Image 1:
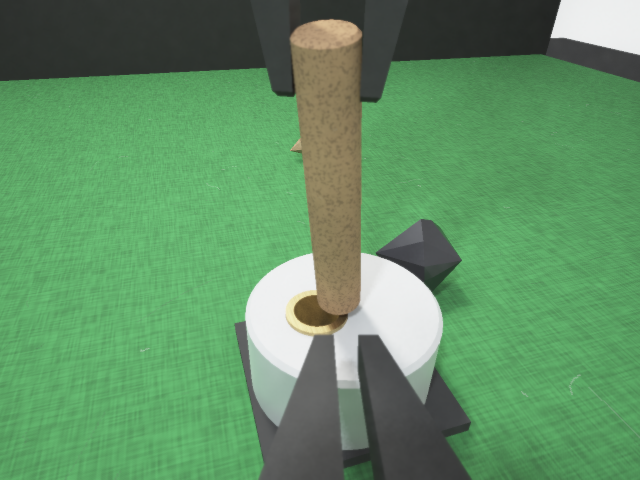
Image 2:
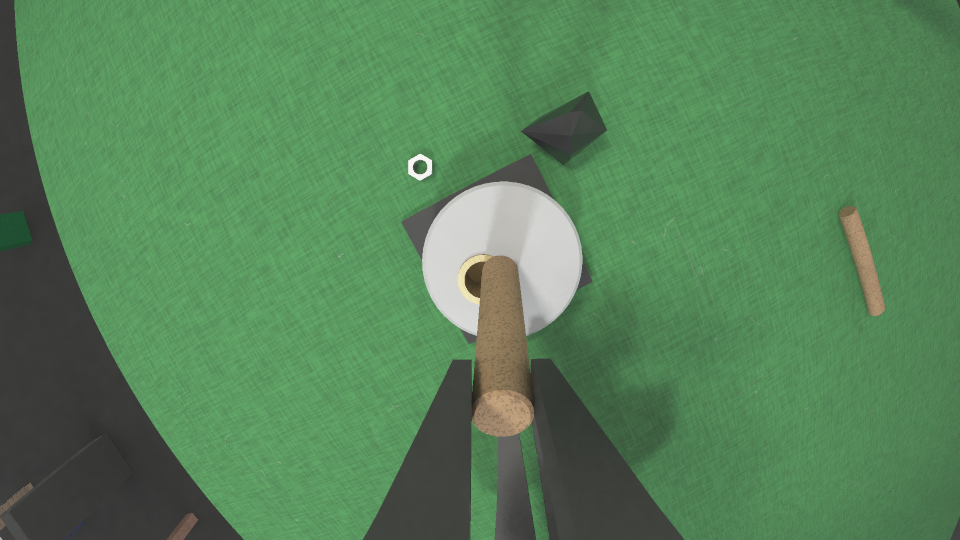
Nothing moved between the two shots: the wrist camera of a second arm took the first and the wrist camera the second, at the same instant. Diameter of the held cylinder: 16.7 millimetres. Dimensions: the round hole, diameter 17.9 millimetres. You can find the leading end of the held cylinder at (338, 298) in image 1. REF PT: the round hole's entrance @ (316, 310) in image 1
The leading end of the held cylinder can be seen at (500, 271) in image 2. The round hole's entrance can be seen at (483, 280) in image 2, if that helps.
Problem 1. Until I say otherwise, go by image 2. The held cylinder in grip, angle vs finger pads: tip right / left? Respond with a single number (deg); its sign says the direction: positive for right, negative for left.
3
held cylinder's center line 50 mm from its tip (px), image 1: (333, 197)
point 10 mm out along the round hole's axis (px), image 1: (317, 289)
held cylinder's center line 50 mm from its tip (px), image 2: (501, 325)
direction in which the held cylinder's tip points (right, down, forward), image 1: [0.06, 0.72, 0.69]
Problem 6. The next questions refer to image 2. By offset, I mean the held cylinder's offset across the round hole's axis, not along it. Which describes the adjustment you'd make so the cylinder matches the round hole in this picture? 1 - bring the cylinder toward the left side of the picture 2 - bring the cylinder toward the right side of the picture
1
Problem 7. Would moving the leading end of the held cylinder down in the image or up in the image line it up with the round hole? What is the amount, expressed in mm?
down, 4.7 mm
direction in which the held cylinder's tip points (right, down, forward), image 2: [0.04, -0.38, 0.93]
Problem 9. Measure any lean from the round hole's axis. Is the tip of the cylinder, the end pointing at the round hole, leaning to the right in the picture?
Yes
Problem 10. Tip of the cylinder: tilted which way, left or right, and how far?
3° to the right
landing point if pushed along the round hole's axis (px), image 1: (338, 304)
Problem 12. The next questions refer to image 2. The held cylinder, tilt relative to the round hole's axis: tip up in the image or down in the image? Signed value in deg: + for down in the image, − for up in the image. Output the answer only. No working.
-11
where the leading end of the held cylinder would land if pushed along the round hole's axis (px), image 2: (499, 270)
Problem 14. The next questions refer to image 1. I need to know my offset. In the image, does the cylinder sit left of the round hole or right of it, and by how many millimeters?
Right of it, 8.3 mm
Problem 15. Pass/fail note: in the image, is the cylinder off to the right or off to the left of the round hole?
Off to the right
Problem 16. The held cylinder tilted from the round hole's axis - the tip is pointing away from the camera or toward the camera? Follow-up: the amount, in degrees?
away, 11°
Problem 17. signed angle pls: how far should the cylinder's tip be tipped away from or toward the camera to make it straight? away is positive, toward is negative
-11°
